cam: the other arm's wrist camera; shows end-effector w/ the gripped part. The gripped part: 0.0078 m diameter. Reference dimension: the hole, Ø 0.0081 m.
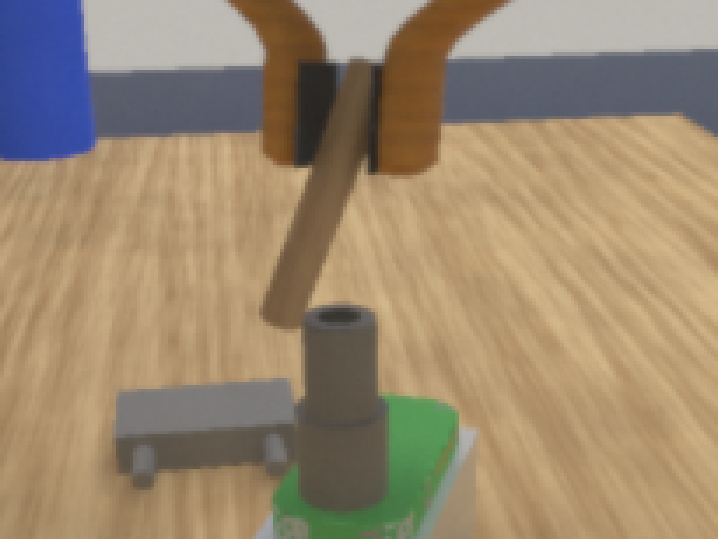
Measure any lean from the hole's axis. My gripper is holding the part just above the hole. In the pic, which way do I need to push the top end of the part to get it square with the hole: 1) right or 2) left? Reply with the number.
2
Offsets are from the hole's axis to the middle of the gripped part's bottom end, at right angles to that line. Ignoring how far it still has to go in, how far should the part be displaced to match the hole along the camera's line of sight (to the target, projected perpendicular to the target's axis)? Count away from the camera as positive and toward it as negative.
+4.4 mm
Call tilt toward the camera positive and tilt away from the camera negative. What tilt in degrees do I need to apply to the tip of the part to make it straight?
+5°
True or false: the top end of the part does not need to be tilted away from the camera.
False
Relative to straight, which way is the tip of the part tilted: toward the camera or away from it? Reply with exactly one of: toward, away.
away
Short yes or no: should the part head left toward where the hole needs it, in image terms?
No
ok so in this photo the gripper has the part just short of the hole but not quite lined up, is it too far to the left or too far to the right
too far to the left
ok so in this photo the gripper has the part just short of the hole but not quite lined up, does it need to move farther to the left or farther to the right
farther to the right
